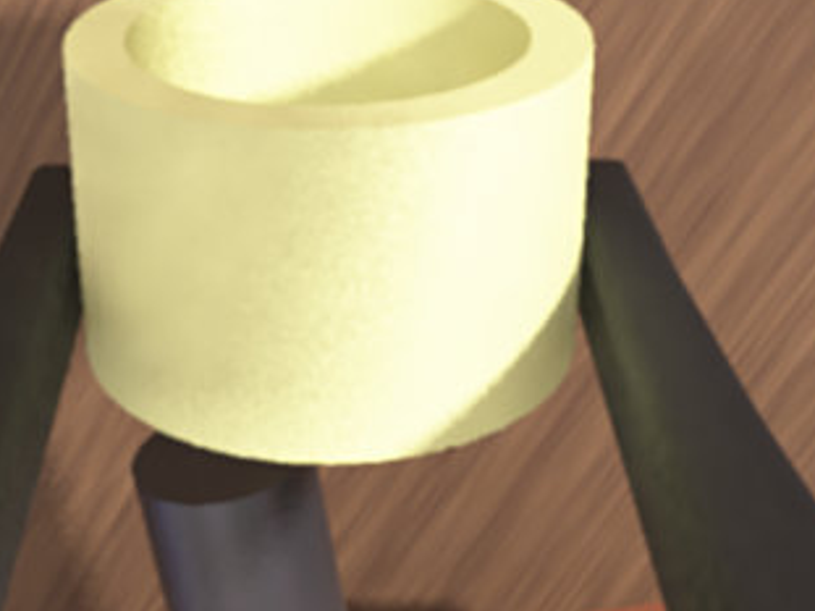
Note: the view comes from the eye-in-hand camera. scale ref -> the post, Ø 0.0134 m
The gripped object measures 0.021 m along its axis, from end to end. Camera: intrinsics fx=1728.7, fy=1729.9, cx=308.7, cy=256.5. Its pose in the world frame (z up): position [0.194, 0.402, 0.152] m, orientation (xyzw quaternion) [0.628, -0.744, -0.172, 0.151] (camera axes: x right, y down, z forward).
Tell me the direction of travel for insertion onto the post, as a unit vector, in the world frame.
[-1.00, 0.00, 0.00]
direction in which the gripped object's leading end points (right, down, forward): [0.01, 0.90, 0.44]
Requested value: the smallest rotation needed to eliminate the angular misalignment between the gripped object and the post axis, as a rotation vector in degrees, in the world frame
[0, -1, 9]
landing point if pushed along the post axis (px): (356,476)
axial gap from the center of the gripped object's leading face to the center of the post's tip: 11 mm
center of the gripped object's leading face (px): (330,334)
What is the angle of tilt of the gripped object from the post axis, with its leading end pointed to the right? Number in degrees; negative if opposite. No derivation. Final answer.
-9
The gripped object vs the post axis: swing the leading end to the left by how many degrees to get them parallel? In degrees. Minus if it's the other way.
-9
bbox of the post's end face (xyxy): [131, 401, 311, 505]
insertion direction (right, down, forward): [0.17, 0.88, 0.44]
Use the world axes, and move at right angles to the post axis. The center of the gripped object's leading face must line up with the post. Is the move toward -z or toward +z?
-z
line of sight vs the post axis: 58°
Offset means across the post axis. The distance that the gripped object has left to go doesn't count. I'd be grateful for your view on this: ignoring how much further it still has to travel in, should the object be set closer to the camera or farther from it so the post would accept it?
farther
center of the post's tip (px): (221,451)
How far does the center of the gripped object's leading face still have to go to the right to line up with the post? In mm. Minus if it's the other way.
-9
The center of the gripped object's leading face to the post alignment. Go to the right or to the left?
left
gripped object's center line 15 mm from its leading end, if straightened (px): (292,128)
